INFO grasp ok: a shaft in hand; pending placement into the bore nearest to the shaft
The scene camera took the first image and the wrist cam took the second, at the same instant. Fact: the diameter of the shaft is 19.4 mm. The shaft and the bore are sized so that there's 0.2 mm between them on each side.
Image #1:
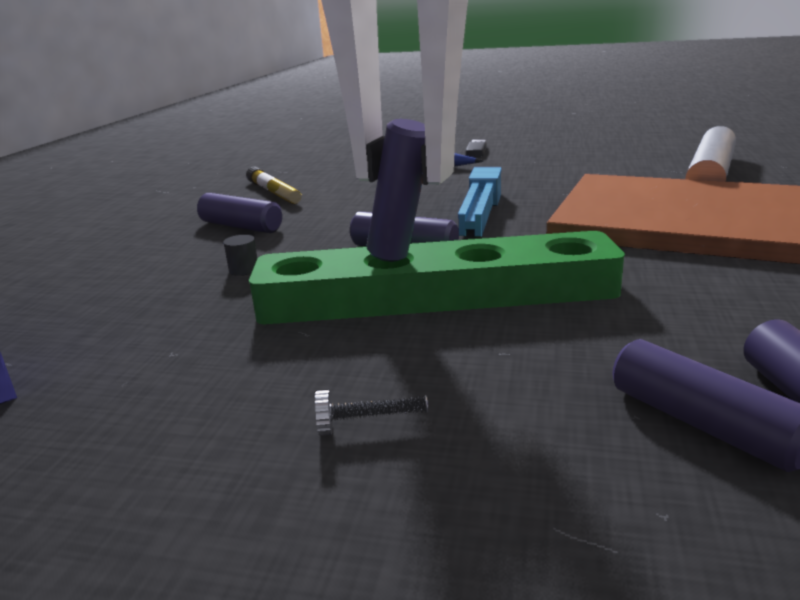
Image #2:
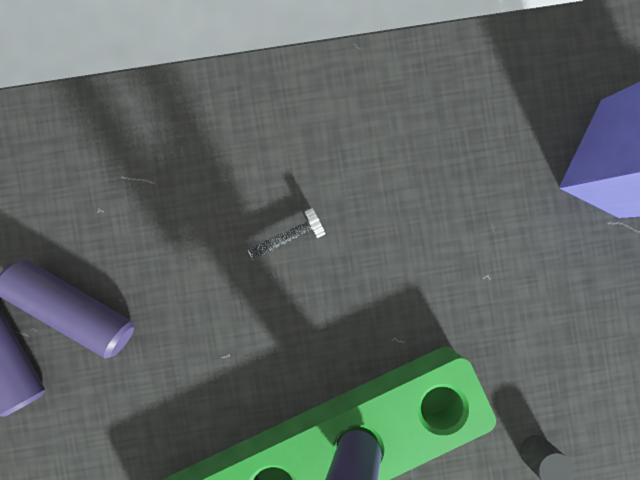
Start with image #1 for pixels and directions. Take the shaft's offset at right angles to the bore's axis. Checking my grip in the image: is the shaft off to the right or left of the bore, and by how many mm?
Left, 1 mm
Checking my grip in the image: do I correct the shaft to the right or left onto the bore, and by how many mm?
Right, 1 mm
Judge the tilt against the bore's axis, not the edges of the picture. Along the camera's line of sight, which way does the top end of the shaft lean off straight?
Toward the camera
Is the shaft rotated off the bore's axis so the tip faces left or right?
left
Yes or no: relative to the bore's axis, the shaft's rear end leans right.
yes
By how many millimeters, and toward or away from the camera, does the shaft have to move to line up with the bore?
2 mm away from the camera.
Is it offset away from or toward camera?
Toward
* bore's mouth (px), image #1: (388, 259)
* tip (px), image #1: (386, 253)
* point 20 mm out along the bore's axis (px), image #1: (385, 217)
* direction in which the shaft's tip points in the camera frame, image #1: [-0.17, 0.84, 0.51]
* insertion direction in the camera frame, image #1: [0.06, 0.90, 0.43]
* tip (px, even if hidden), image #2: (359, 450)
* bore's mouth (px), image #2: (358, 450)
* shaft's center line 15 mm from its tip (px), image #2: (354, 469)
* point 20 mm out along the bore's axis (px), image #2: (364, 477)
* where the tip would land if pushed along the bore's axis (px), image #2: (358, 446)
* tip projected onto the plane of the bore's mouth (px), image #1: (387, 260)
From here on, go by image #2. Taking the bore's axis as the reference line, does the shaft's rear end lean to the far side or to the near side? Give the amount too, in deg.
3.5° to the near side
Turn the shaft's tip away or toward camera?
toward
